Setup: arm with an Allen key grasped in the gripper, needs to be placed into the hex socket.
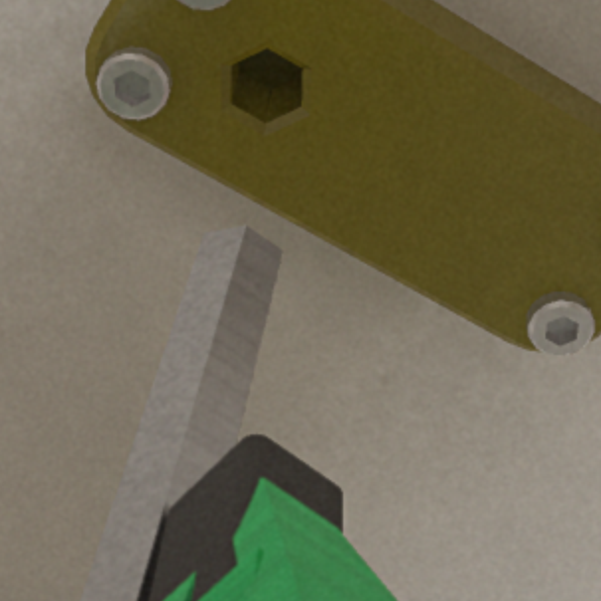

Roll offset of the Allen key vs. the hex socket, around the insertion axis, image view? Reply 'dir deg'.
cw 9
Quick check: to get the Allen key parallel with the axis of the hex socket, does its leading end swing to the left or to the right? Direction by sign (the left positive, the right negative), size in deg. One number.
+4
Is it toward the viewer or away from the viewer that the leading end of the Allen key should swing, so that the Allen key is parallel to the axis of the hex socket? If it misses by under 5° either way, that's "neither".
Away
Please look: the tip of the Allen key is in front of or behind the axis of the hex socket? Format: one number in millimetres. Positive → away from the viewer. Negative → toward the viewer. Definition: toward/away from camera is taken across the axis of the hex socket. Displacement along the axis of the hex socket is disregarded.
+6
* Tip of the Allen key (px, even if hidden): x=241, y=253
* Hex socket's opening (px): x=265, y=89
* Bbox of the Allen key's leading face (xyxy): [206, 226, 277, 279]
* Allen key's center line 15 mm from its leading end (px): x=192, y=422
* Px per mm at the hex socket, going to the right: 11.3
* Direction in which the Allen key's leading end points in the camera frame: [0.12, -0.55, 0.83]
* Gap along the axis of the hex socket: 17 mm
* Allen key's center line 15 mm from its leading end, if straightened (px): x=217, y=383
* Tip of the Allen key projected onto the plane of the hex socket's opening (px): x=261, y=149
